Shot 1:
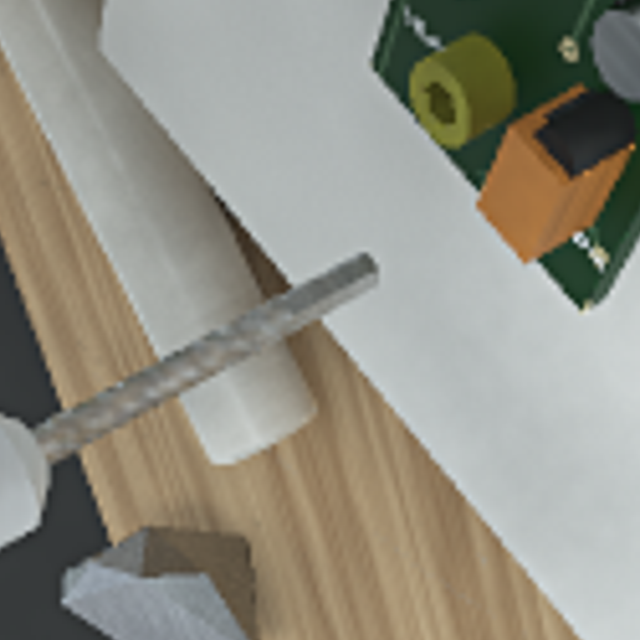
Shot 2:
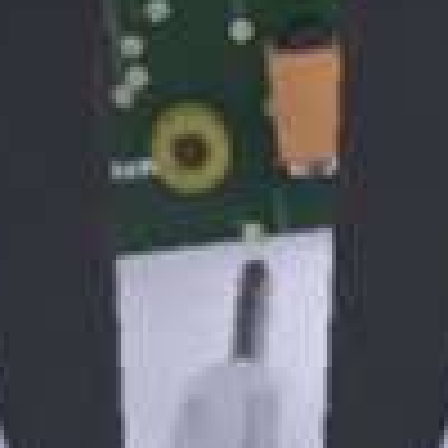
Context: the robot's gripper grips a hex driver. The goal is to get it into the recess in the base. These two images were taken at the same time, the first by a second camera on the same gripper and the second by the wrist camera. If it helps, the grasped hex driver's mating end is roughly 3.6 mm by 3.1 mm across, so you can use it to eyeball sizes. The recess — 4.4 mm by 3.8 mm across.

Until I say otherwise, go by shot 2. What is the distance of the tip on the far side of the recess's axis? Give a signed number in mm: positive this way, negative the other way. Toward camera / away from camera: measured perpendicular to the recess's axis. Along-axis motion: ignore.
10.2

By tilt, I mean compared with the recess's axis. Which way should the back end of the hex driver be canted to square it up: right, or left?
It should be canted right.

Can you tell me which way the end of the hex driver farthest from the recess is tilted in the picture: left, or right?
Left

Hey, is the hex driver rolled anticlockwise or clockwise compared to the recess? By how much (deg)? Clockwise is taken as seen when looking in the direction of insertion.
Hard to tell from this view: probably between 20° clockwise and 12° anticlockwise. I'd look again from closer, or from another side.
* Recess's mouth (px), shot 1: (439, 104)
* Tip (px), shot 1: (370, 268)
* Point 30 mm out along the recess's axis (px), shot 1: (170, 258)
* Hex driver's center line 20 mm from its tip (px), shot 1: (193, 364)
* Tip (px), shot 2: (256, 272)
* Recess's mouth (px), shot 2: (190, 152)
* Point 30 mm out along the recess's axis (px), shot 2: (185, 233)
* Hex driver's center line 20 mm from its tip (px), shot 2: (250, 341)
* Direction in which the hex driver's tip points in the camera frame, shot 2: [0.04, -0.46, 0.89]
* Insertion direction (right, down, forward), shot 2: [0.00, -0.44, 0.90]
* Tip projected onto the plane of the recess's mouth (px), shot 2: (255, 247)
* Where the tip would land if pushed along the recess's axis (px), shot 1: (445, 223)

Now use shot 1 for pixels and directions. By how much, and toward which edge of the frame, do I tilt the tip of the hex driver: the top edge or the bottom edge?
2° toward the top edge

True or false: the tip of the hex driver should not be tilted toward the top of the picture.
False
